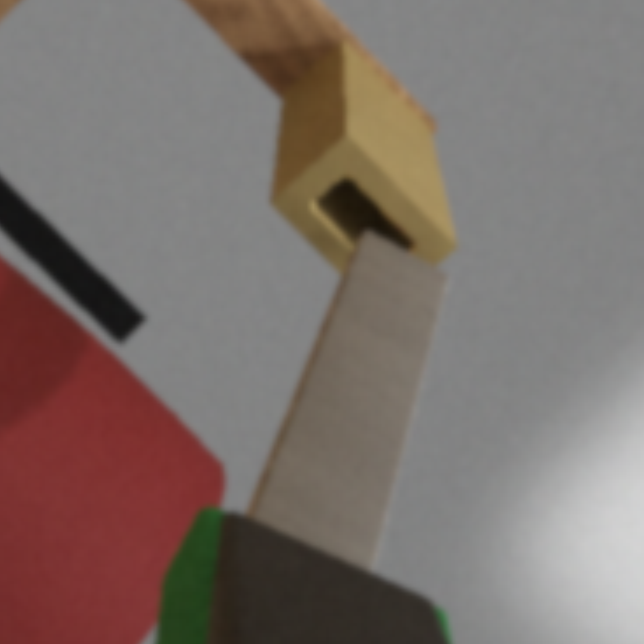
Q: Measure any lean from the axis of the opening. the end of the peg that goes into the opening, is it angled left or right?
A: right
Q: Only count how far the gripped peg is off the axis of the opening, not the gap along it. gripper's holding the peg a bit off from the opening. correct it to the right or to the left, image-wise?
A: to the left
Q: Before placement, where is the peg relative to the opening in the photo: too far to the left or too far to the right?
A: It's too far to the right.
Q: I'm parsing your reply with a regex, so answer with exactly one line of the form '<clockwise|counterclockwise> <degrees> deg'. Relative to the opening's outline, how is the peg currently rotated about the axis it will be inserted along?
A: counterclockwise 20 deg
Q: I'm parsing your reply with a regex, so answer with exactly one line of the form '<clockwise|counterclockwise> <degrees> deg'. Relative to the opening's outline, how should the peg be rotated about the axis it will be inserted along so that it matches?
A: clockwise 20 deg
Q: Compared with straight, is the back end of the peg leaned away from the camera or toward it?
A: Away from the camera
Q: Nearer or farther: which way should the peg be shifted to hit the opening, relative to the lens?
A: Nearer
